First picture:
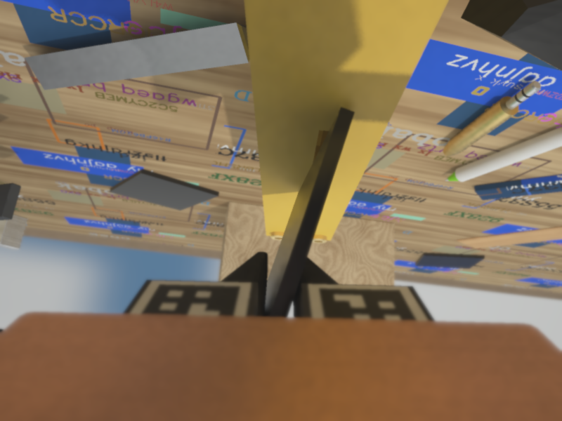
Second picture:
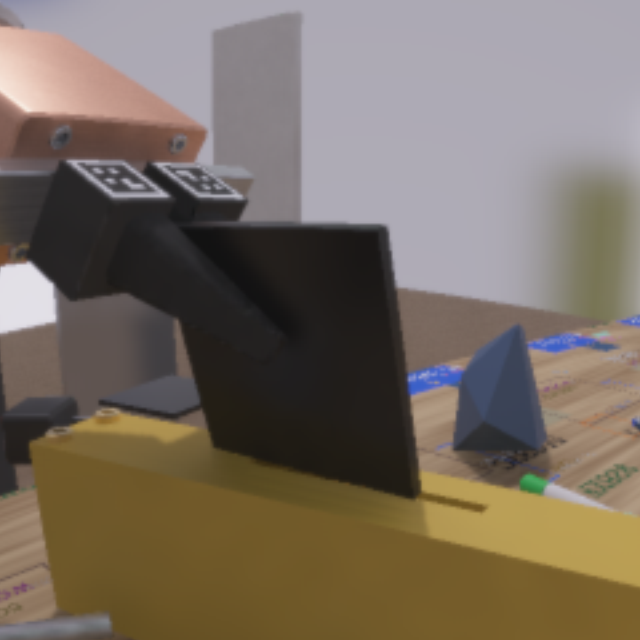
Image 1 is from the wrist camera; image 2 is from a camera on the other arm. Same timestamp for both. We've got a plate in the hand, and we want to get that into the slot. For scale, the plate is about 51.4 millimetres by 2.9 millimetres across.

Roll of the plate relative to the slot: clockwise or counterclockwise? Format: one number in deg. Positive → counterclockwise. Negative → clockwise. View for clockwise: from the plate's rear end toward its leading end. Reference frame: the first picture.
-7

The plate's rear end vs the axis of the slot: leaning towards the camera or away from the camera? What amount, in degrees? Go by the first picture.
Towards, 3°

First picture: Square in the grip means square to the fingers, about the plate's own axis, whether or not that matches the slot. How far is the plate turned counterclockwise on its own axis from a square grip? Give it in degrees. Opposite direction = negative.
-7

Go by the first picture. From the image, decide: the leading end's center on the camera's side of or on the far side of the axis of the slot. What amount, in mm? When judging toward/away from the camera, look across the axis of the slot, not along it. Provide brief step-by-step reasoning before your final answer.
The first picture: leading end at (320, 160), slot at (317, 174)
The second picture: leading end at (308, 468), slot at (359, 482)
Let g be the gap along the axis, d the offset away from the first picture's camera, and s the offset to the right in the first picture
s ≈ 0.6 mm
In the first picture it looks -3.5 mm out along the axis: 0.93 g + 0.36 d = -3.5
In the second picture it looks -10.2 mm across the axis (right is positive): 0.91 d + 0.42 s = -10.2
Solving: g = 0.7 mm, d = -11.5 mm
=> Camera's side, 11.5 mm
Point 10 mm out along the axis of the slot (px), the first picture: (315, 209)
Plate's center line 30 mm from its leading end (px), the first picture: (281, 275)
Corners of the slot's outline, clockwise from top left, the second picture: (245, 462), (255, 456), (489, 505), (482, 513)
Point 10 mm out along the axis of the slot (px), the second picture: (359, 433)
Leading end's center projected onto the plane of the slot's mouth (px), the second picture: (308, 471)
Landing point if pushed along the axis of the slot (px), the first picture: (320, 157)

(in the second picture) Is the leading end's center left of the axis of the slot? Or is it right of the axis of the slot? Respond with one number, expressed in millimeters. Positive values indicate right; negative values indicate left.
-10.0

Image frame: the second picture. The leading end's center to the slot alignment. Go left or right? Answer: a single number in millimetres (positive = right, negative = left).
10.0
